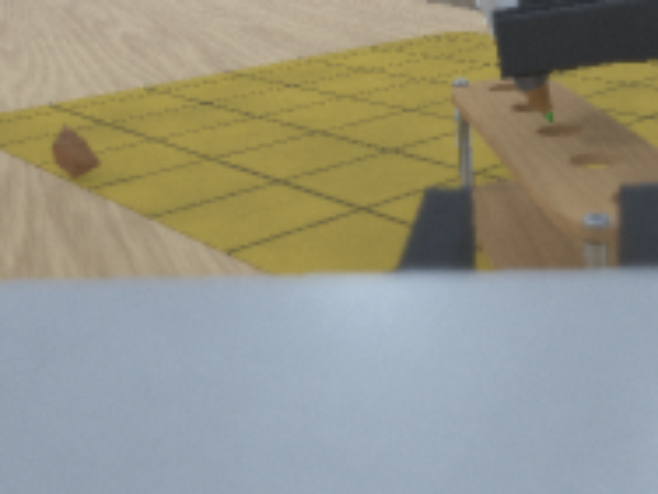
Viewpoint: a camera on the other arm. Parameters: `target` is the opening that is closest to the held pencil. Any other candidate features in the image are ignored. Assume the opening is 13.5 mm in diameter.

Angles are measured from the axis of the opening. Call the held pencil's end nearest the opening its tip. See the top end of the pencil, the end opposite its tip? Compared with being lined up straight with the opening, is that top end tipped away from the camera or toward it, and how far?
Toward the camera, 19 degrees.
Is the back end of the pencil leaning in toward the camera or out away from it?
toward
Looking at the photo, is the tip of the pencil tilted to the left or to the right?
To the right.
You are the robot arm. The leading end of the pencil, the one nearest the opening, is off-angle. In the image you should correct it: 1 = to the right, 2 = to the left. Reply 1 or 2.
2
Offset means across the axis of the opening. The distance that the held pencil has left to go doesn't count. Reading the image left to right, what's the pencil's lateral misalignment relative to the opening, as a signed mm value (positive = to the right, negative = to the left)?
-2.4 mm
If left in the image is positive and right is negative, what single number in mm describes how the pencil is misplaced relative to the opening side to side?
+2.4 mm
